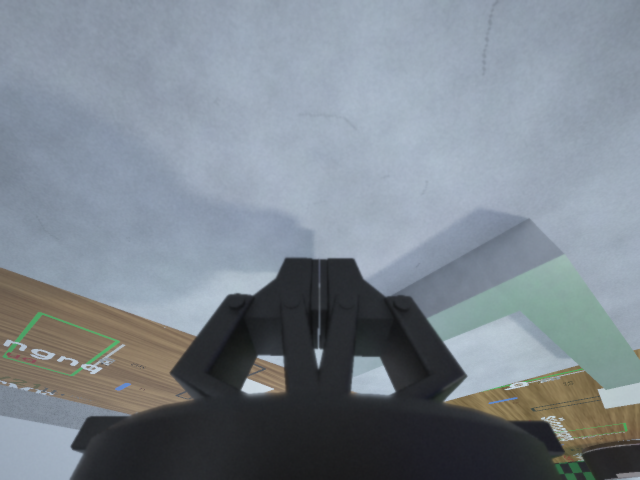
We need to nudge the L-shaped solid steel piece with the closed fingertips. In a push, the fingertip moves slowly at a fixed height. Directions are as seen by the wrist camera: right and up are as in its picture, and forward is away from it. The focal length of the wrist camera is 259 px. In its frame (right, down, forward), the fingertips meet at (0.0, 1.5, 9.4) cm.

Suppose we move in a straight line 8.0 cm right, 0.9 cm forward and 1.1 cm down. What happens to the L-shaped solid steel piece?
It slides, and turns clockwise by about 10° (seen from above).
